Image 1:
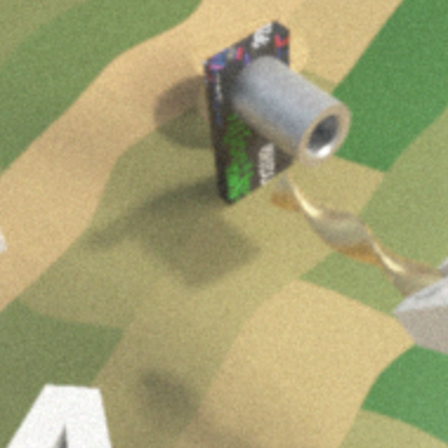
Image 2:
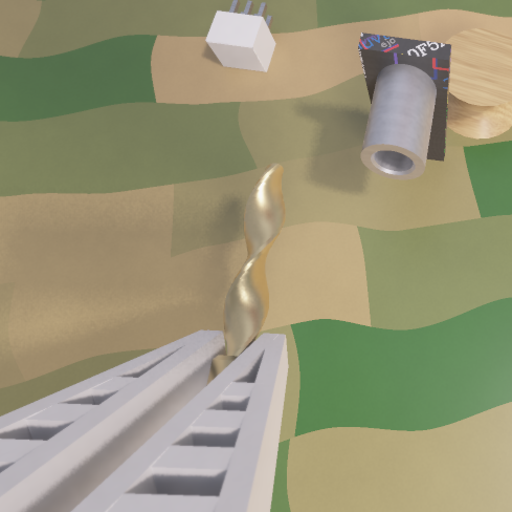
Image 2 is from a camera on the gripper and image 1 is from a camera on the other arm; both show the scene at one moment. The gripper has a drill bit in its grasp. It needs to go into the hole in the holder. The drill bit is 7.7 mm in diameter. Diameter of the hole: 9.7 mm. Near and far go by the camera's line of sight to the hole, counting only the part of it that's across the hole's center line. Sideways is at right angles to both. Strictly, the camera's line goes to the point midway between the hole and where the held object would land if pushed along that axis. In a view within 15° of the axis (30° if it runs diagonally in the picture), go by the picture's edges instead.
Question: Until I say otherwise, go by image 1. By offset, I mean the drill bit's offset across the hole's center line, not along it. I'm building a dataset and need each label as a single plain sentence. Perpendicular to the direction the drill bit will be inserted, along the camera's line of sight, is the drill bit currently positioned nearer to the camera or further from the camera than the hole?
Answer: It is positioned nearer to the camera.
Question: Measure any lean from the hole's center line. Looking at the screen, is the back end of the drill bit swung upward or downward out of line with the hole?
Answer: upward
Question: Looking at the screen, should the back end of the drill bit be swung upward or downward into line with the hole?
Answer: downward
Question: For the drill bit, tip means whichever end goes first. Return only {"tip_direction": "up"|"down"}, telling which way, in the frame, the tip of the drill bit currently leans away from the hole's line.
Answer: {"tip_direction": "down"}
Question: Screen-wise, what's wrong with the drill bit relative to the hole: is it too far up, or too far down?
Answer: It's too far down on the screen.
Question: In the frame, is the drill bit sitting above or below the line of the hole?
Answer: Below
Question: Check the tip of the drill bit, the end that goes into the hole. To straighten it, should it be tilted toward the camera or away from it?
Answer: Away from it
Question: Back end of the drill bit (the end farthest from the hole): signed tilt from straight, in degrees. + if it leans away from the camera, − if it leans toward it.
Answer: 2°
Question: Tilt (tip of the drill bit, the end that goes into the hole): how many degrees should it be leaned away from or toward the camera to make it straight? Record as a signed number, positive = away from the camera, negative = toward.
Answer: 2°
